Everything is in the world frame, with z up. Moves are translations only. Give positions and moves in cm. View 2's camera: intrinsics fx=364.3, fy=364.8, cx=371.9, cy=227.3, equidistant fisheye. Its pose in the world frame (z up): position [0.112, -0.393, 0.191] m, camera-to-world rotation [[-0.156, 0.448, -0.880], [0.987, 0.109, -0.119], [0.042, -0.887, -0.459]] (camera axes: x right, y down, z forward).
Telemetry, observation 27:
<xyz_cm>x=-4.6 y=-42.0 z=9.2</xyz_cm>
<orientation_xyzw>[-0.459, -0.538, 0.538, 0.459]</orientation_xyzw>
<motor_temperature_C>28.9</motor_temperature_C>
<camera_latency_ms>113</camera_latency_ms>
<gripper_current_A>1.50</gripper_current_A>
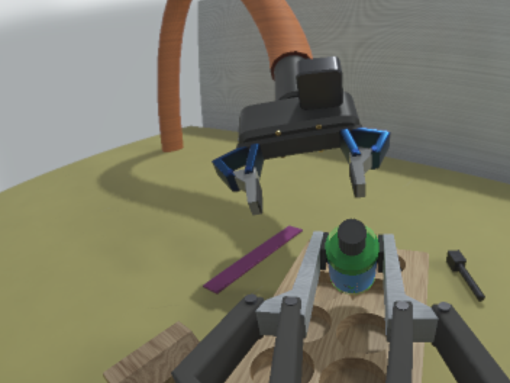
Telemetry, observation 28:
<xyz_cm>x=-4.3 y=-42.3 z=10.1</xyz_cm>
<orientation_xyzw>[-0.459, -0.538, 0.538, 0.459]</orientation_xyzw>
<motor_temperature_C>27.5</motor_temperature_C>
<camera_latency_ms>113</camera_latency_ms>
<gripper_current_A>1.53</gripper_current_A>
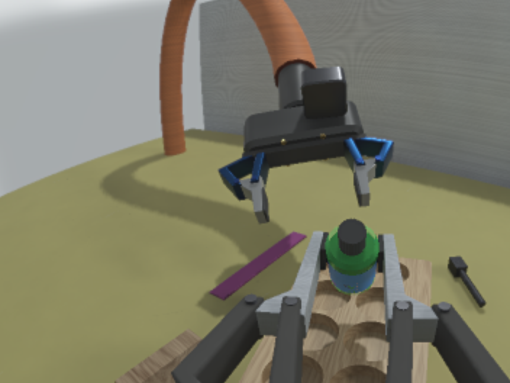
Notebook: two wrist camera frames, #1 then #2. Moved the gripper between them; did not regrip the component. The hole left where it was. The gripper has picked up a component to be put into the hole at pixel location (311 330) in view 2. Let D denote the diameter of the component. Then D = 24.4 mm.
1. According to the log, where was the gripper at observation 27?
x=-4.6 y=-42.0 z=9.2

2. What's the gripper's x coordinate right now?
-4.3 cm
